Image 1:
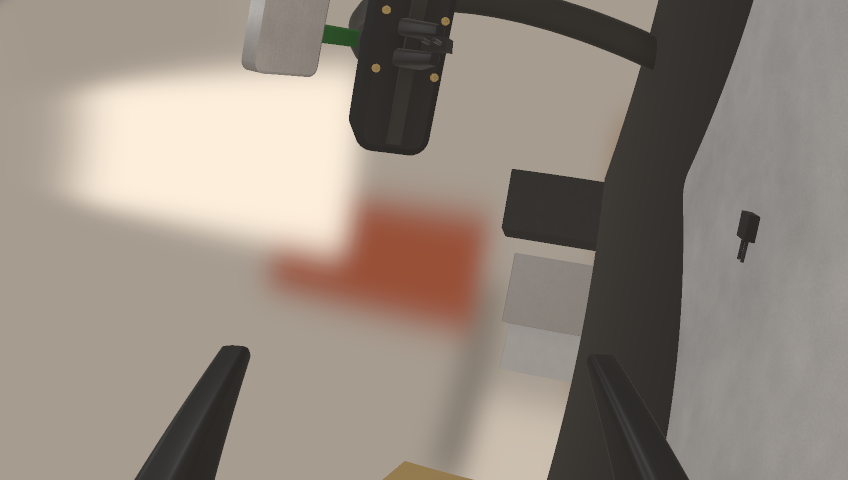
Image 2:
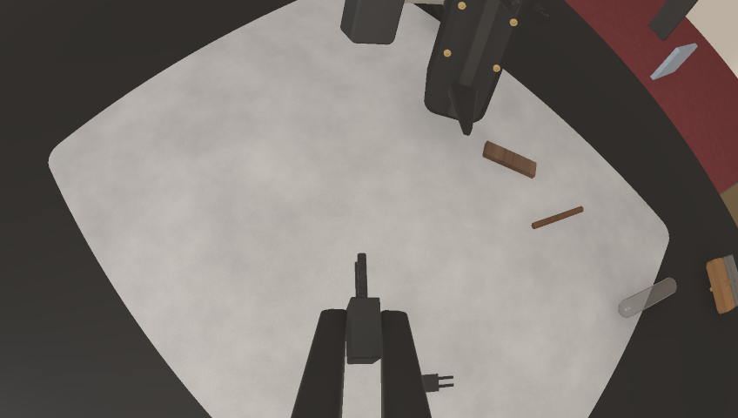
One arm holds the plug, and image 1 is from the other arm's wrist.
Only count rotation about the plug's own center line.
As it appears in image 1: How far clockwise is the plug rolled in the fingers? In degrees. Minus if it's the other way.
-7

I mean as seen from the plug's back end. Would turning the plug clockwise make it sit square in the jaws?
no
